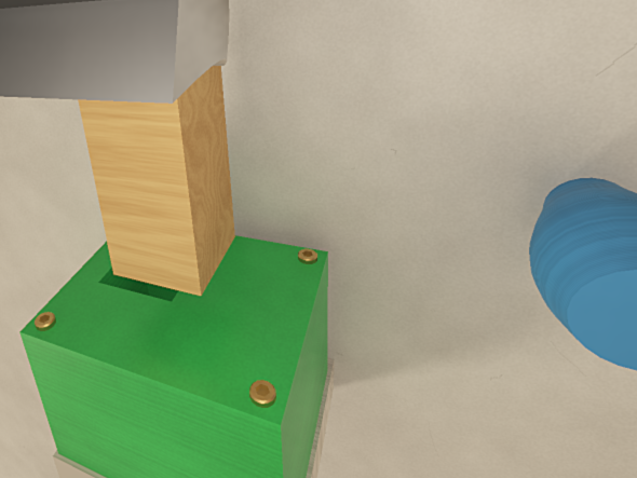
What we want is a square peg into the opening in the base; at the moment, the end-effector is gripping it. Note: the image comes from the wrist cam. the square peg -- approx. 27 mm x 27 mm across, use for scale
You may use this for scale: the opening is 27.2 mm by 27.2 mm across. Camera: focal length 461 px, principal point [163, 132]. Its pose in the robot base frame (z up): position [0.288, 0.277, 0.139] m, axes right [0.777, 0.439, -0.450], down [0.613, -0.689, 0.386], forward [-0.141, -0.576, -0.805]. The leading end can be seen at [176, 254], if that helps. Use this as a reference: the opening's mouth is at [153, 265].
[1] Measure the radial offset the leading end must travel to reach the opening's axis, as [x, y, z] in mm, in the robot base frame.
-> [-12.5, -9.6, -10.4]

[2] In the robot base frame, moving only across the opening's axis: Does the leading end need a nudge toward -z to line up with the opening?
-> yes

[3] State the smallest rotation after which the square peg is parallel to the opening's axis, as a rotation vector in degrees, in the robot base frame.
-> [0, 0, 0]

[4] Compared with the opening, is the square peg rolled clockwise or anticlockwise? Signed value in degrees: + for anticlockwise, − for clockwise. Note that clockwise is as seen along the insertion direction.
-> 0

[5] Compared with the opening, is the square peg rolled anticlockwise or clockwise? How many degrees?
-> 0°

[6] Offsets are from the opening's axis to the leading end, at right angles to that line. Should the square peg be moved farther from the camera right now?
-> Yes

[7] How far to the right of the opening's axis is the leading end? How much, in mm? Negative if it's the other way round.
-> +7.7

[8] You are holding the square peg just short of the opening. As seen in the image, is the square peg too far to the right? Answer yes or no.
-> Yes

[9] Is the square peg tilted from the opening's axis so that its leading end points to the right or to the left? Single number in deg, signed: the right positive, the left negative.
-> 0

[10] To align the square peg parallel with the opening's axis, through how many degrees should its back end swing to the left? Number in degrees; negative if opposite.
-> 0
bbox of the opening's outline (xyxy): [98, 236, 205, 301]
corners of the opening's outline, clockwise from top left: [138, 236], [205, 249], [171, 301], [98, 282]
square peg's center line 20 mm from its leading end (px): [168, 195]
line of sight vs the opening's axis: 53°
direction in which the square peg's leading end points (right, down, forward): [0.13, 0.92, 0.37]
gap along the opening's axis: 15.5 mm
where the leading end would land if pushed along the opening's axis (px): [182, 296]
